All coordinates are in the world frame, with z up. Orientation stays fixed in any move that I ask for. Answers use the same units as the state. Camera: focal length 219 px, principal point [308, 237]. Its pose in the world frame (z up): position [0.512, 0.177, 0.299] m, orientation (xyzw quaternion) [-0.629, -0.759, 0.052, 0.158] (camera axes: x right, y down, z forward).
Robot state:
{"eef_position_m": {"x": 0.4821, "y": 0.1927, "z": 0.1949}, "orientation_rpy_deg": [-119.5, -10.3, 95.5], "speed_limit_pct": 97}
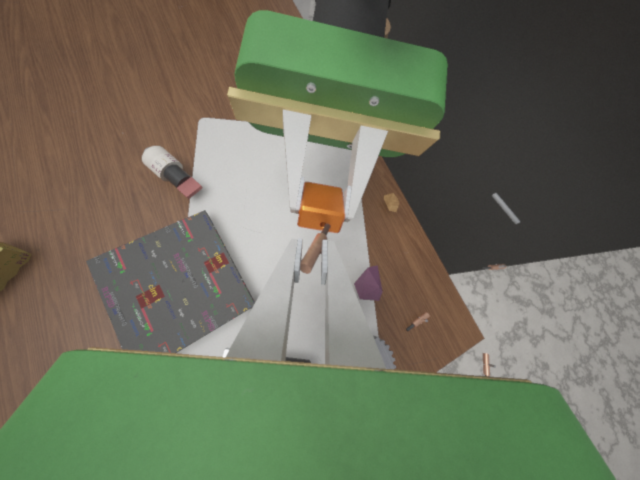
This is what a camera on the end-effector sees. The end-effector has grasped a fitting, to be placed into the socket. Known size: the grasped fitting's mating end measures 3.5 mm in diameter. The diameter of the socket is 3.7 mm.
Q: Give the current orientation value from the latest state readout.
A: [-119.5, -10.3, 95.5]
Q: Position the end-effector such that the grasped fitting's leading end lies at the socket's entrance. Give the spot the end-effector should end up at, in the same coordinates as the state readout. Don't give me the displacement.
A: {"x": 0.4816, "y": 0.1900, "z": 0.1939}
